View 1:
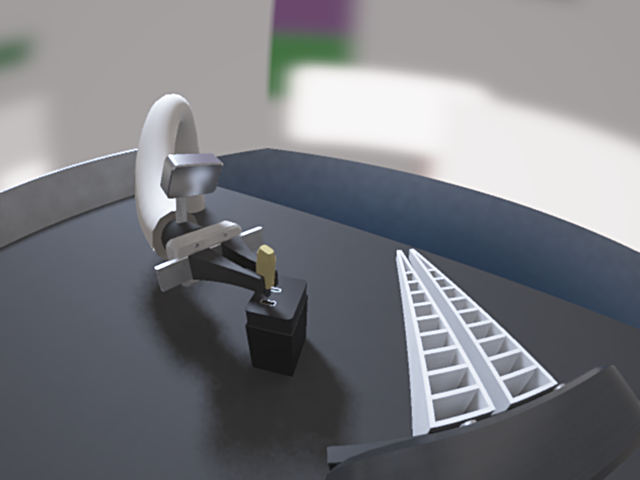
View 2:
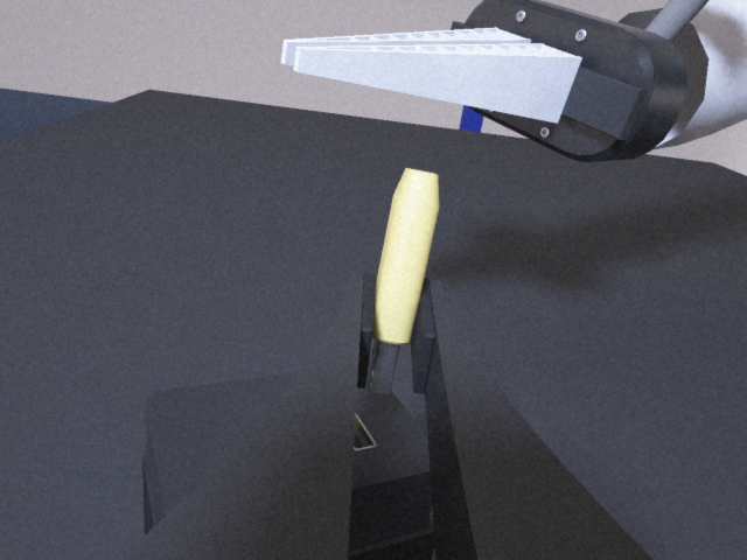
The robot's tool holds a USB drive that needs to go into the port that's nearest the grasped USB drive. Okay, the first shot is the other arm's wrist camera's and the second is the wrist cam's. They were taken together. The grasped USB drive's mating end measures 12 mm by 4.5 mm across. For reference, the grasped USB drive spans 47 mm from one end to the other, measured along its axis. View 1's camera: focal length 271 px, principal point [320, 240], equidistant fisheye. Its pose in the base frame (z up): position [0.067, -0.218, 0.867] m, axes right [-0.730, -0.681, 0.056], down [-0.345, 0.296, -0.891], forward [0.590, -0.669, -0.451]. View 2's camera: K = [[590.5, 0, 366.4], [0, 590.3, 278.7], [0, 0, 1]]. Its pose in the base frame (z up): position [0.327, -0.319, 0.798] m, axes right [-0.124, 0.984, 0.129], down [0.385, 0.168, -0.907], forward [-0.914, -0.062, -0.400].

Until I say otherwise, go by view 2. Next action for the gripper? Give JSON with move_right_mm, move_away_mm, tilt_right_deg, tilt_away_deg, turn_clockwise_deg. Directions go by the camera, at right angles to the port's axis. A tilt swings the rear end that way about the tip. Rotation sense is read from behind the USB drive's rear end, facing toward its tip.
{"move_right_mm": -3.7, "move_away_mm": -0.4, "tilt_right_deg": -2, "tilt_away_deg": -11, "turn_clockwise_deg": -26}
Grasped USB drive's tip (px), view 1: [264, 292]
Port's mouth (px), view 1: [268, 302]
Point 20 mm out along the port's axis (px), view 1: [266, 284]
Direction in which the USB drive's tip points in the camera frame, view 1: [-0.17, 0.80, 0.58]
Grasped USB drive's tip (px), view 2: [378, 383]
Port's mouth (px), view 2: [354, 429]
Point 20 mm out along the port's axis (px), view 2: [365, 355]
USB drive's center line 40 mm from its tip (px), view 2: [414, 204]
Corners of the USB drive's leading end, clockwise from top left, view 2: [367, 371], [386, 374], [389, 396], [368, 393]
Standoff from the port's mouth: 13.1 mm
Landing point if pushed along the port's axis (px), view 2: [370, 431]
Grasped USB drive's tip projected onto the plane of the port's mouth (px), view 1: [265, 304]
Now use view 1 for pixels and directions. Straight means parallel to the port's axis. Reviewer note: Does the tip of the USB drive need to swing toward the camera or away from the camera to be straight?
The tip needs to swing 10° toward the camera.
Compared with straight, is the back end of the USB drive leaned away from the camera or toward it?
Toward the camera
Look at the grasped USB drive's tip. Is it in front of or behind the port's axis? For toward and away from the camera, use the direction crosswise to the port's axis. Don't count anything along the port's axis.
In front
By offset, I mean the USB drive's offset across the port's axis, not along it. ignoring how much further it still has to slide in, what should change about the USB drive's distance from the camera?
make it farther
